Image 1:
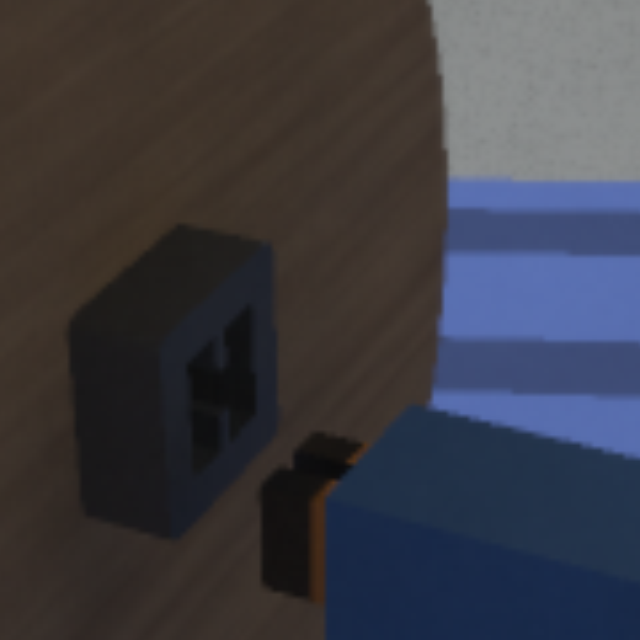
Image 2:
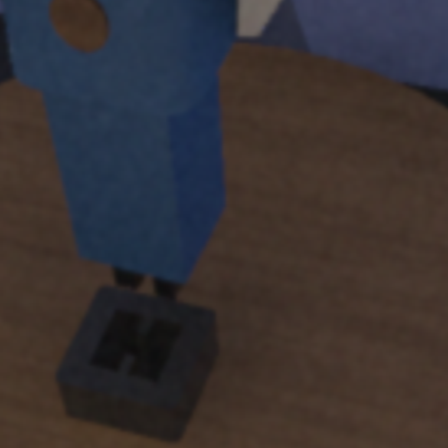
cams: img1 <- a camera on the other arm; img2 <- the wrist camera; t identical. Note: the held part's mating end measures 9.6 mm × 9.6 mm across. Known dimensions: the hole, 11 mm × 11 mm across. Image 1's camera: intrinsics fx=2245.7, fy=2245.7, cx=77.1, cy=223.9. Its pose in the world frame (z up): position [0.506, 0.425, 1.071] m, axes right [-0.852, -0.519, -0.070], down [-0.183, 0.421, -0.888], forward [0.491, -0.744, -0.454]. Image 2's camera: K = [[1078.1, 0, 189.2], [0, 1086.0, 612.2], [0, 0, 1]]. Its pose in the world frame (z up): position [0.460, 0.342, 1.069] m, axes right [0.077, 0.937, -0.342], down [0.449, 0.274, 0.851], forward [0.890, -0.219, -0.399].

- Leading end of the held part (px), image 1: (286,507)
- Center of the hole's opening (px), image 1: (223,390)
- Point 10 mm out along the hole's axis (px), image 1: (334,417)
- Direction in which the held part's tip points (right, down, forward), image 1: [-0.85, -0.18, 0.49]
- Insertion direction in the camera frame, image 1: [-0.85, -0.18, 0.49]
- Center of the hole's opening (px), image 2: (136,344)
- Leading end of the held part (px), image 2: (158,270)
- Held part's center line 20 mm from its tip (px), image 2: (142,156)
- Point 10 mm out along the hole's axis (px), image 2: (127,296)
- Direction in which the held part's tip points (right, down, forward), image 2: [0.08, 0.45, 0.89]
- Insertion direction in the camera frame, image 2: [0.08, 0.45, 0.89]
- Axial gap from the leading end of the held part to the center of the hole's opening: 6 mm
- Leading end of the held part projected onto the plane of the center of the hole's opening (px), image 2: (162,298)
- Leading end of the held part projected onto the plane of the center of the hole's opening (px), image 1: (224,490)
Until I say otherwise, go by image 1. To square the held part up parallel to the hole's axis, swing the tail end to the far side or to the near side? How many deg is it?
0 deg
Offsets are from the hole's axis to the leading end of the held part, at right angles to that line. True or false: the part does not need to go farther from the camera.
True
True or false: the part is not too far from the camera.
False
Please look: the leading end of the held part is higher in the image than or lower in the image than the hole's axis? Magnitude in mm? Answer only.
8 mm lower
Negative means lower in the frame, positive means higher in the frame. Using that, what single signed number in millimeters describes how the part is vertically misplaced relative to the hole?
-8 mm
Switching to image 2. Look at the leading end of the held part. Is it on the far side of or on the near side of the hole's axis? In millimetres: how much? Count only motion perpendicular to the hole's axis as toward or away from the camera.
8 mm to the far side
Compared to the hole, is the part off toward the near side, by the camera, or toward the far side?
Toward the far side, 8 mm.
